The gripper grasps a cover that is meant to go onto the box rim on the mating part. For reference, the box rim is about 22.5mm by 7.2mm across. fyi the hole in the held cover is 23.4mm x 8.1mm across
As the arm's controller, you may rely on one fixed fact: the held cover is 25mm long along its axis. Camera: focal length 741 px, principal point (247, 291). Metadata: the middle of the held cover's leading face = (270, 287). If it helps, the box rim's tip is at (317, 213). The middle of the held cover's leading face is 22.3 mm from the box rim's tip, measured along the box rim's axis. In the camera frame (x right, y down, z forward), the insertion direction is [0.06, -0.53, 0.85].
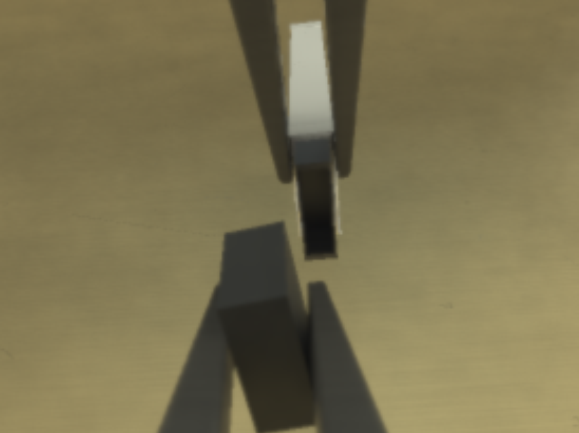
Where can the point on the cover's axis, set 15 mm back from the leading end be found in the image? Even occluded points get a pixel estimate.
(270, 333)

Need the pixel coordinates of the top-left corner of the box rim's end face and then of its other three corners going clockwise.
(294, 164), (330, 161), (337, 258), (304, 261)

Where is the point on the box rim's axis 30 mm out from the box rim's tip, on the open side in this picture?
(320, 288)

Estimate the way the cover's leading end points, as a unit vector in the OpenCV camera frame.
[0.02, -0.53, 0.85]

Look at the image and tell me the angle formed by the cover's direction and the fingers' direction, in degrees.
0°

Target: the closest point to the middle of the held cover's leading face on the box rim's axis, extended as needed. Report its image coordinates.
(319, 266)

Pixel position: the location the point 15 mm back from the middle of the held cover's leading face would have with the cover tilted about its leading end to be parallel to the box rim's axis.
(267, 333)

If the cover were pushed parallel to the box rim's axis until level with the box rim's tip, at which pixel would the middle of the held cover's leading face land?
(273, 232)

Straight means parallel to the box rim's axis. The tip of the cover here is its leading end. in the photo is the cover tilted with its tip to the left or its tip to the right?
left

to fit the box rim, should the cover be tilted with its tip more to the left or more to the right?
right

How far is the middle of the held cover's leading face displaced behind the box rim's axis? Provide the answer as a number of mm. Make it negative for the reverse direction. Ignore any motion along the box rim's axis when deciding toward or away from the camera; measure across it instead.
4.5

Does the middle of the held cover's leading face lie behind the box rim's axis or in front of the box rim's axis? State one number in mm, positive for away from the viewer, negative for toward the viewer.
4.5

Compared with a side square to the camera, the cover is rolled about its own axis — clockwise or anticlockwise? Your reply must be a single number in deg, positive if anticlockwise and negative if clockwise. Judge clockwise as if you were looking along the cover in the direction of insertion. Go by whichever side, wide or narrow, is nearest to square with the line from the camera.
13

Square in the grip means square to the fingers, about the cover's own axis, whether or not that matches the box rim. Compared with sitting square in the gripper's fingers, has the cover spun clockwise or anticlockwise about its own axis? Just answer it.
Anticlockwise

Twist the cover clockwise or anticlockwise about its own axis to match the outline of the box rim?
Clockwise

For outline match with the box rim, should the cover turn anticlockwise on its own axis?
No

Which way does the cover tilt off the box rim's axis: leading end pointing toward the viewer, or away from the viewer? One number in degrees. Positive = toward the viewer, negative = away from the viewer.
0
